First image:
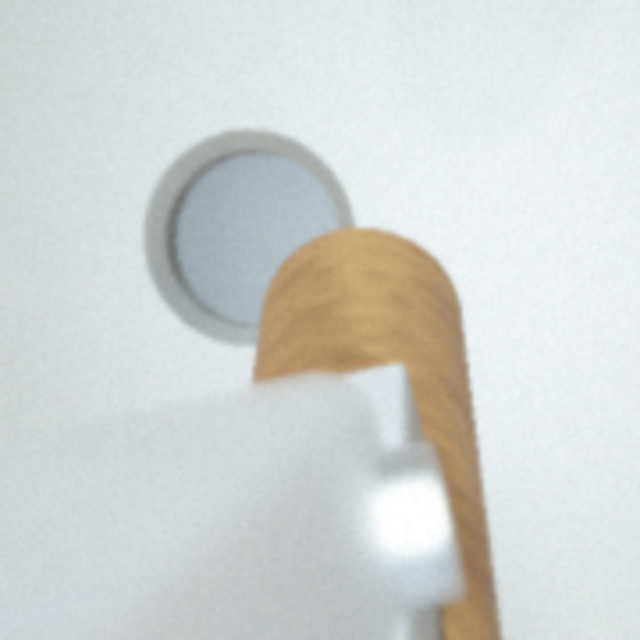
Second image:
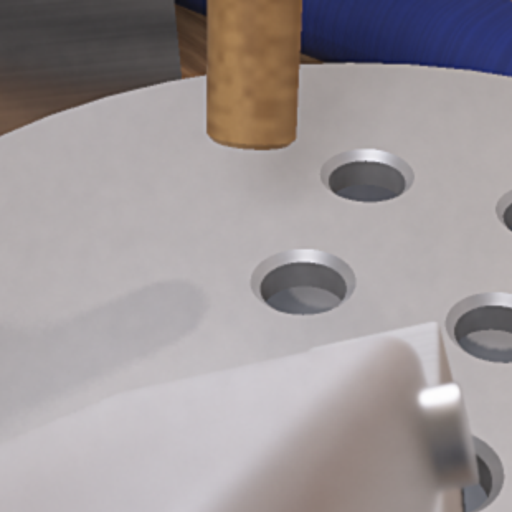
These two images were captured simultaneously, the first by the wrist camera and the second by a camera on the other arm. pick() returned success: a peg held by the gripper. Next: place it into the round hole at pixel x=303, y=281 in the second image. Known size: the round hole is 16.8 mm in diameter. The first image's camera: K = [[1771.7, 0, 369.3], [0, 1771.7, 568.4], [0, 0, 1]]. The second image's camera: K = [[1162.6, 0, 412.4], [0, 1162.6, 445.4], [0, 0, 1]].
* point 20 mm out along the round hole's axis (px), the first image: (216, 235)
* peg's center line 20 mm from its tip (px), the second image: (254, 26)
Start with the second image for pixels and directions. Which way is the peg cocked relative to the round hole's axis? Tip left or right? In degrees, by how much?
left, 4 degrees
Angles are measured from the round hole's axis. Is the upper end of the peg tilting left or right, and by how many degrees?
Right, 4 degrees
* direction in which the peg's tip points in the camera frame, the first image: [0.00, -0.50, 0.87]
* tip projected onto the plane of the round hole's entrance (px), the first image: (380, 311)
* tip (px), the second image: (251, 141)
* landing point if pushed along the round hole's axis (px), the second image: (257, 247)
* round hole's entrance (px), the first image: (249, 239)
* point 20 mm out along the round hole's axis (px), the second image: (301, 193)
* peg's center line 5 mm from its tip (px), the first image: (361, 342)
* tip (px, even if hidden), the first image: (361, 319)
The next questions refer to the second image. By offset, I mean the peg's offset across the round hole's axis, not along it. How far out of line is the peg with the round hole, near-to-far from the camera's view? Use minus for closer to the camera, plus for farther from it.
+11.2 mm
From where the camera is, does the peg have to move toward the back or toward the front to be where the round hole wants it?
front
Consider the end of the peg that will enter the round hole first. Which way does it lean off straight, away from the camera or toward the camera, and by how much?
Toward the camera, 20°
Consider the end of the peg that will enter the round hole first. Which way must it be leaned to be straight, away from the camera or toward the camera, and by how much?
Away from the camera, 20°
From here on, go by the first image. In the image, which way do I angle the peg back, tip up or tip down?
Tip down
